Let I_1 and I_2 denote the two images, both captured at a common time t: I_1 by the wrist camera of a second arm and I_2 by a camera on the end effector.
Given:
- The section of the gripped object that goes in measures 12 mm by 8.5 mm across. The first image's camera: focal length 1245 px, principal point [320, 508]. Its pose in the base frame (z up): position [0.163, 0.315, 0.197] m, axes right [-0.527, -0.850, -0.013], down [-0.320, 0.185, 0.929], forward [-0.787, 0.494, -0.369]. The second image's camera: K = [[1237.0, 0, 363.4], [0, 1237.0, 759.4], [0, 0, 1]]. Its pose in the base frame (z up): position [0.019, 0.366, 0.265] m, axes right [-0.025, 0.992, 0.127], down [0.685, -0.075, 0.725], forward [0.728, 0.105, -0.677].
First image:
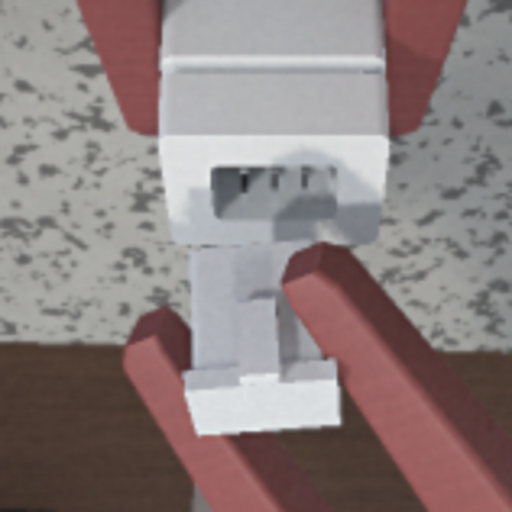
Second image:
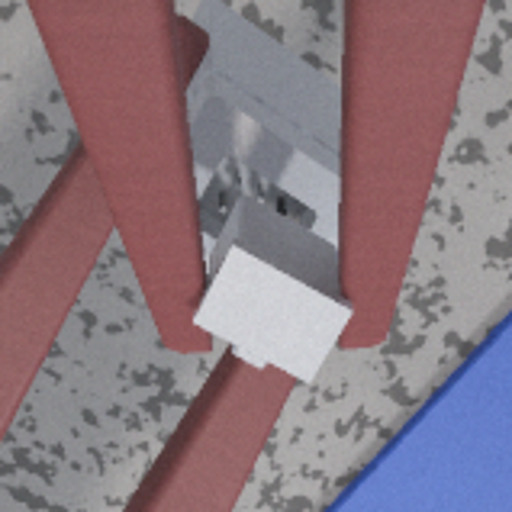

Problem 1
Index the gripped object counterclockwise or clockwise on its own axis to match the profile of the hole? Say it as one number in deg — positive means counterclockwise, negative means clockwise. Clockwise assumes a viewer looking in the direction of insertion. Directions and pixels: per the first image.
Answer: -4
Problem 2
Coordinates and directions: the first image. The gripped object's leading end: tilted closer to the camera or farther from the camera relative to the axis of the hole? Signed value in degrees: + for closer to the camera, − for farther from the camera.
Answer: -1
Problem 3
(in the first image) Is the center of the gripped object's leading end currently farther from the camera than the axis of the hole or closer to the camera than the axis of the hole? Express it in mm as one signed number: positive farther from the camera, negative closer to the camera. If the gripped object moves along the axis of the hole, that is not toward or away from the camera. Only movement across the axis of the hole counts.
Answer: 0.5
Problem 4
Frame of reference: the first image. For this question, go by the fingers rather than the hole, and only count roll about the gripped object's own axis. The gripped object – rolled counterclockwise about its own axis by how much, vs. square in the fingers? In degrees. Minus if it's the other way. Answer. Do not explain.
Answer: -31
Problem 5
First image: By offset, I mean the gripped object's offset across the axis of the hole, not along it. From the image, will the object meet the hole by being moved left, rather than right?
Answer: No
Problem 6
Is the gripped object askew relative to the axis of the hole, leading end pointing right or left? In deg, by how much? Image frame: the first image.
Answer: 3° left
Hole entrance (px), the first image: [274, 193]
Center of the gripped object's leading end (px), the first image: [256, 267]
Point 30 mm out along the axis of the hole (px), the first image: [277, 473]
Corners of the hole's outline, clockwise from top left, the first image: [209, 165], [339, 165], [335, 219], [214, 220]
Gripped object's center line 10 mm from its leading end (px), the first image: [261, 358]
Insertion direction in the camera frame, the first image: [-0.02, -0.93, 0.37]
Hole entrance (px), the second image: [253, 218]
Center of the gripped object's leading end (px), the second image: [273, 253]
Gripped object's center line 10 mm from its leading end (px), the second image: [272, 293]
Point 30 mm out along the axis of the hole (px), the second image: [265, 344]
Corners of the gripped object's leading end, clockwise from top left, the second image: [241, 190], [340, 247], [302, 312], [206, 259]
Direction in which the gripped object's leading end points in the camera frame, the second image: [-0.05, -0.71, 0.70]
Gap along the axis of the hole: 8.1 mm
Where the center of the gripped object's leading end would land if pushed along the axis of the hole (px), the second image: [269, 223]
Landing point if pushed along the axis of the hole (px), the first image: [256, 196]
